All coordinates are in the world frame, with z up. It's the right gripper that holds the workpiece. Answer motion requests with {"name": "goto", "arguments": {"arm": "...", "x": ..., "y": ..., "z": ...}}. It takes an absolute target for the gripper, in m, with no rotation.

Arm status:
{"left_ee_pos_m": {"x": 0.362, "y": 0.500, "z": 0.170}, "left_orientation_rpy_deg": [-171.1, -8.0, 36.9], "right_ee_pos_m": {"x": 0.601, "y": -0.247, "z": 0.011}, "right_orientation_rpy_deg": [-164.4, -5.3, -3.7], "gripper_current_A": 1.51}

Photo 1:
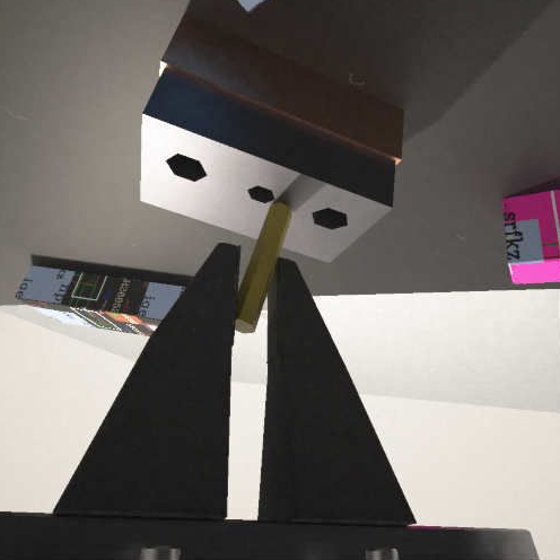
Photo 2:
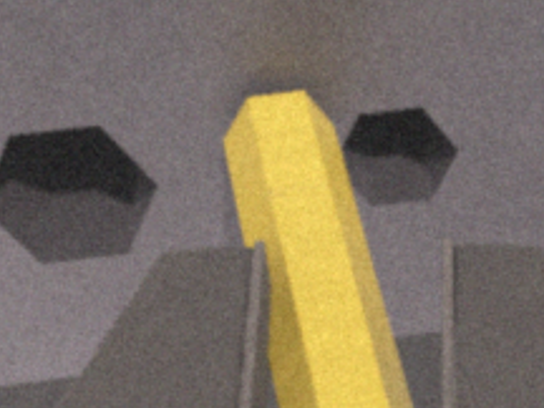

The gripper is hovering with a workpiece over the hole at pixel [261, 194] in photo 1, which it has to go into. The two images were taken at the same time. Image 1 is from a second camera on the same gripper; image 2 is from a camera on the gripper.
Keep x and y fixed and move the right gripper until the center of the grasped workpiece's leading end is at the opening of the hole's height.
{"name": "goto", "arguments": {"arm": "right", "x": 0.601, "y": -0.247, "z": 0.010}}

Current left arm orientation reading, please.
[-171.1, -8.0, 36.9]

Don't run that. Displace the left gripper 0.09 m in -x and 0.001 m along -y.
{"name": "goto", "arguments": {"arm": "left", "x": 0.272, "y": 0.499, "z": 0.170}}
